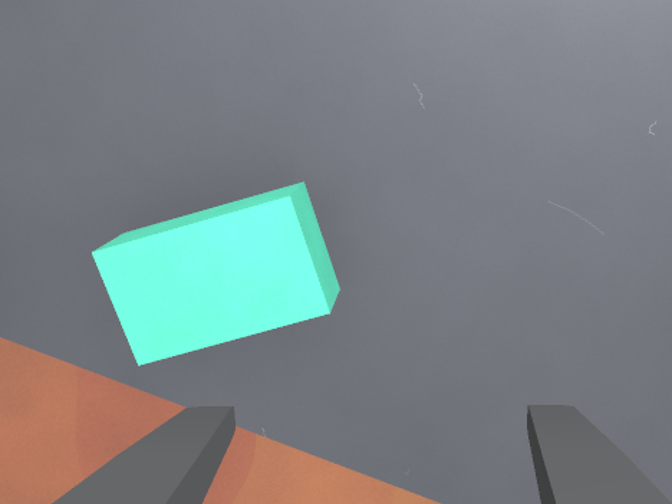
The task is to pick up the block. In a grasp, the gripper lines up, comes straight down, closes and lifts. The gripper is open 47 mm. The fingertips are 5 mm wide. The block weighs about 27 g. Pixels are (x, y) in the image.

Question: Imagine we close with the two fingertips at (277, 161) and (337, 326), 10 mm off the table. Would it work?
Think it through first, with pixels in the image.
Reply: Way in: clear.
The fingers overlap it by 8 mm from their tips.
Width at the pads: 31 mm
Once gripped, the pads press on it head-on.
Weight: about 27 g
Center of mass: (222, 271), 25 mm horizontally from the middle of where it's gripped
The pads can hold that.
Answer: Yes.
